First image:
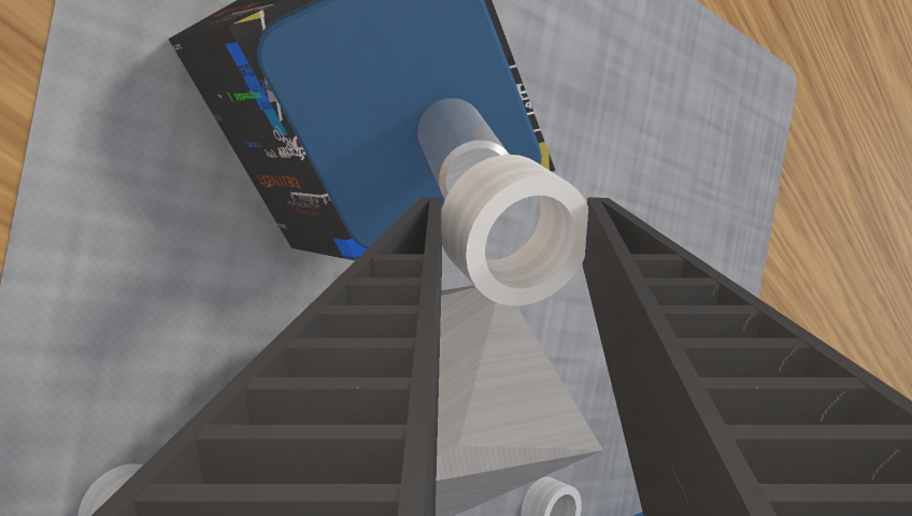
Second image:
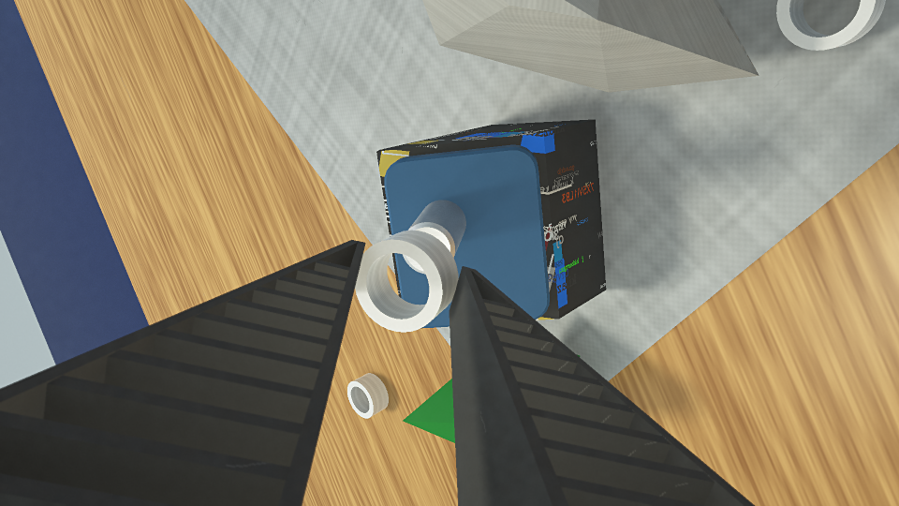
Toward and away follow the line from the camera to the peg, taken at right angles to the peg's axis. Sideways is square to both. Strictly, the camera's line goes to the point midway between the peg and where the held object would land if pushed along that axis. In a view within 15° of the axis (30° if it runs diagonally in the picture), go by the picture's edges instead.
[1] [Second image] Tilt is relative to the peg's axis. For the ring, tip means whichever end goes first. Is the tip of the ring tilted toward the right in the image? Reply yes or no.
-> yes

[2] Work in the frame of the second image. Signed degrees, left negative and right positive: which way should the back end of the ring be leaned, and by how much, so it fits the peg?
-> +12.0°
